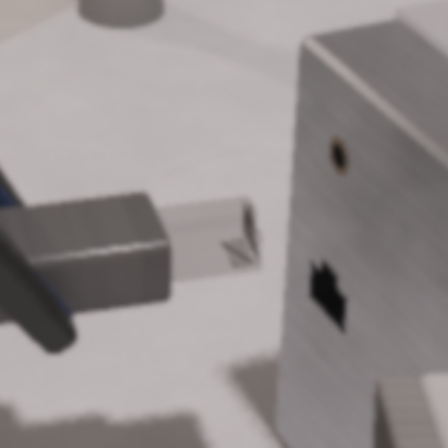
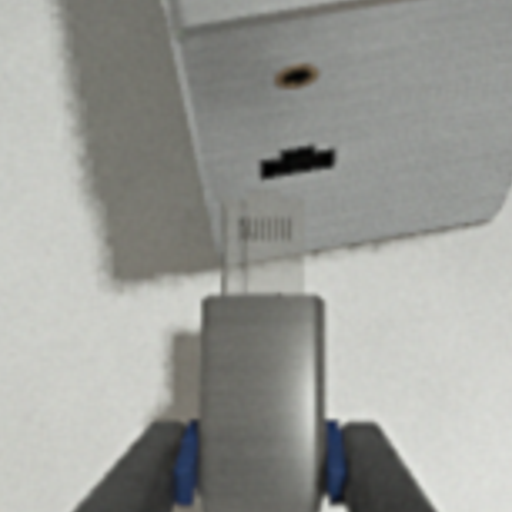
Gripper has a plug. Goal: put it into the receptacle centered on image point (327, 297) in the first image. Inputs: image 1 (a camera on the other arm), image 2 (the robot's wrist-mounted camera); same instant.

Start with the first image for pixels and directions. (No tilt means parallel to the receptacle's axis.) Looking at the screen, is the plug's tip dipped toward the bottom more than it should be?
Yes
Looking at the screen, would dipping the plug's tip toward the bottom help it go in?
No
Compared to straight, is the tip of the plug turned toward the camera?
Yes
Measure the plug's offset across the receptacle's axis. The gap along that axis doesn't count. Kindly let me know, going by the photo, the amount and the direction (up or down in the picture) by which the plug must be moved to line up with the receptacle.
Down, 12.5 mm
